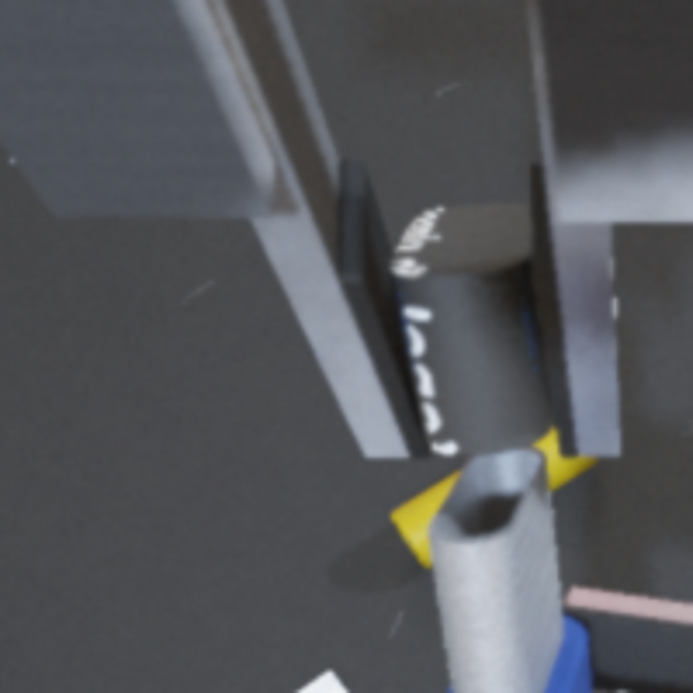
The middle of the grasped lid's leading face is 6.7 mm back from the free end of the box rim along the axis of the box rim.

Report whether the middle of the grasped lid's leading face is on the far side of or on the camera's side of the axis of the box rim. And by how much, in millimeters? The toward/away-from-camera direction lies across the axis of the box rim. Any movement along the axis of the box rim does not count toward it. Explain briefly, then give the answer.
Leading end at (496, 404), box rim at (490, 489)
Gap along the axis ≈ 6.7 mm
Pushed straight on, it lands at (504, 465)
Its miss has a component of 23.5 px away from the camera
Scale that way ≈ 3.74 px/mm
Offset = 23.5 / 3.74 = 6.3 mm
So: far side, 6.3 mm
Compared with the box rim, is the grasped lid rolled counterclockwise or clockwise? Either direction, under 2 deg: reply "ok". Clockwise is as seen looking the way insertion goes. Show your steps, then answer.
Across its leading end, its midline runs from (436, 408) to (556, 399)
Matched to the box rim, that would run from (437, 405) to (556, 402)
So it's rolled about 9° counterclockwise
So: counterclockwise
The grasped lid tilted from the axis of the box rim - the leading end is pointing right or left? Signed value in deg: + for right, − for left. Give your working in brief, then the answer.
Leading end at (496, 404)
10 mm back along its center line: (480, 306)
If it were straight, that would be at (485, 306)
The difference has a component of 5.2 px left
At about 10.1 px/mm, that's 5.2 / 10.1 = 0.5 mm
Its back end leans asin(0.5 / 10) = 3° that way, so its leading end points right
So: 3
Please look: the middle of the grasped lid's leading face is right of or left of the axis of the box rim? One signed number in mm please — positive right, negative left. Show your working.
Leading end at (496, 404), box rim at (490, 489)
Gap along the axis ≈ 6.7 mm
Pushed straight on, it lands at (504, 465)
Its miss has a component of 16.5 px right
Scale that way ≈ 9.53 px/mm
Offset = 16.5 / 9.53 = 1.7 mm
So: 1.7
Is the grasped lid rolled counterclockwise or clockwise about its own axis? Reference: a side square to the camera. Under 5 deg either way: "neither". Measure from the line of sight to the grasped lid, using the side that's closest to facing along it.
clockwise
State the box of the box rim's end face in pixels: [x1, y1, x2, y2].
[428, 444, 546, 542]
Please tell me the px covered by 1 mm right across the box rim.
9.7
